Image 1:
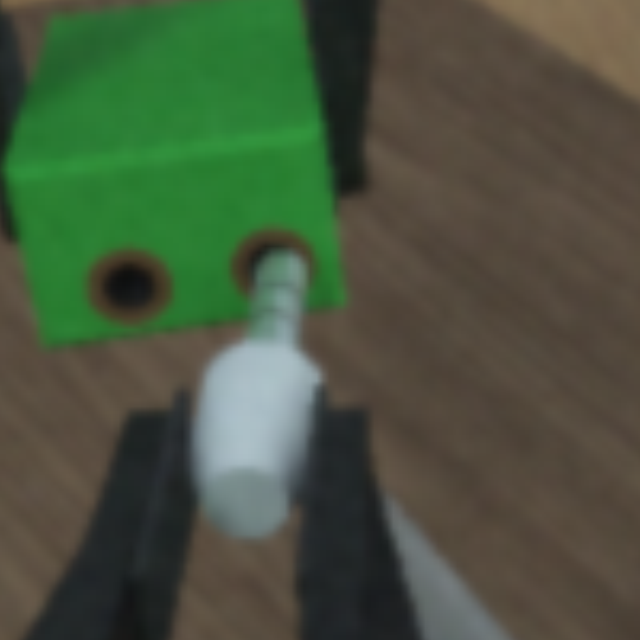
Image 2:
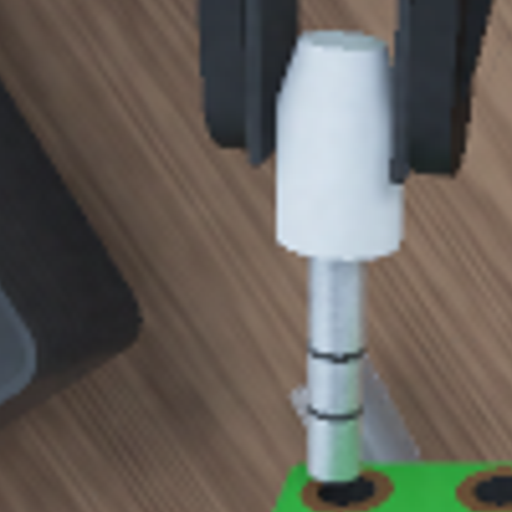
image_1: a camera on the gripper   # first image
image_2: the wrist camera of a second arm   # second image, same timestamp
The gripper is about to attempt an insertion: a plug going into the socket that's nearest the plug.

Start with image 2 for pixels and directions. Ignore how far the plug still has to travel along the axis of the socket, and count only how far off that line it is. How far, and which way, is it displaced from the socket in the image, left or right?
1 mm left
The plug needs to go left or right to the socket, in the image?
Right
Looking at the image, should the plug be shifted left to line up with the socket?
No
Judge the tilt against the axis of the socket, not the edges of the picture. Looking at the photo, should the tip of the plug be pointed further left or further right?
It should be pointed further right.
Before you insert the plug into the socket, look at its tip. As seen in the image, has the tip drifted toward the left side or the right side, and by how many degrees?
The left side, 7 degrees
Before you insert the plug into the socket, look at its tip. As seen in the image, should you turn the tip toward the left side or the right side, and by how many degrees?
The right side, 7 degrees
